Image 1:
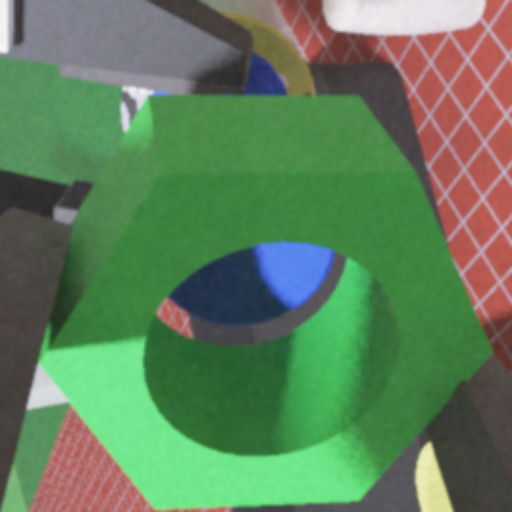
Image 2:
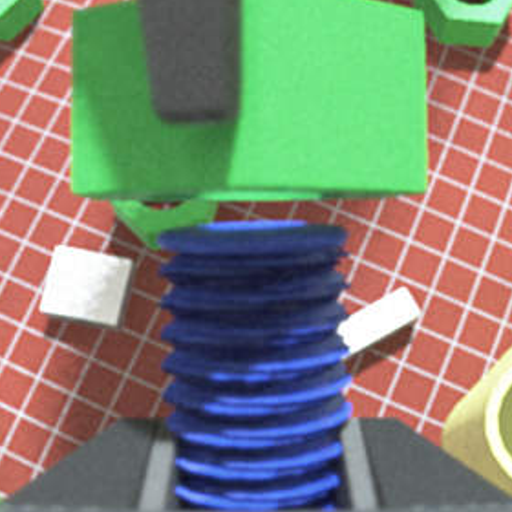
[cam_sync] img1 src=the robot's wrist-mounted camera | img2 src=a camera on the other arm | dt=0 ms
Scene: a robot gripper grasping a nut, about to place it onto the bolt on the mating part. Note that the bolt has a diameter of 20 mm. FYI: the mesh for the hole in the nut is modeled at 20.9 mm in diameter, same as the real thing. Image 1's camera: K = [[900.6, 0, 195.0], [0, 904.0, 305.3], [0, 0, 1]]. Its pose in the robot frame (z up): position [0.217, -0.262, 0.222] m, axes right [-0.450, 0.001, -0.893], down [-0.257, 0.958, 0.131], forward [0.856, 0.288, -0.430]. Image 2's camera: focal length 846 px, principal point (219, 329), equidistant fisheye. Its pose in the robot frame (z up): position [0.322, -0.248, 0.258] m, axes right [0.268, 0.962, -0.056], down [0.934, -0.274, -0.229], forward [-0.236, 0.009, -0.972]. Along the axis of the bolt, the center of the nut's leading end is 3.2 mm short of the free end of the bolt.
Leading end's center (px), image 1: (242, 256)
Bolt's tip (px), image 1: (241, 247)
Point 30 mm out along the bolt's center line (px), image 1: (273, 438)
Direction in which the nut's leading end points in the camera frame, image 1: [-0.10, -0.53, 0.84]
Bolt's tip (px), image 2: (252, 228)
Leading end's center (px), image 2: (245, 196)
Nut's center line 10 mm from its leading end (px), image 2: (244, 97)
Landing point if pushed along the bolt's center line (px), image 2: (246, 228)
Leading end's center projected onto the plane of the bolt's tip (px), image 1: (240, 241)
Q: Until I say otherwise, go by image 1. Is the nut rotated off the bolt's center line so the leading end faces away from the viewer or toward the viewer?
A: Toward
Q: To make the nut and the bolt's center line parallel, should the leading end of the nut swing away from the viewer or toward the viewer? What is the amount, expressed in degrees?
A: 2° away
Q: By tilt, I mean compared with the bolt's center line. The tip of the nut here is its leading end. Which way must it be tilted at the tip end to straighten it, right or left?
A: right
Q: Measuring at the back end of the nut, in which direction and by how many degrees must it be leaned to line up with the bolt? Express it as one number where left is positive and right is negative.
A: +3°
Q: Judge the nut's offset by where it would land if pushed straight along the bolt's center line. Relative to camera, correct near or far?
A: Far
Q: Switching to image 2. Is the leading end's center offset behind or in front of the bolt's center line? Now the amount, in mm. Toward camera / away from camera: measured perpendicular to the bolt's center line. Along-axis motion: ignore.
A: 0 mm
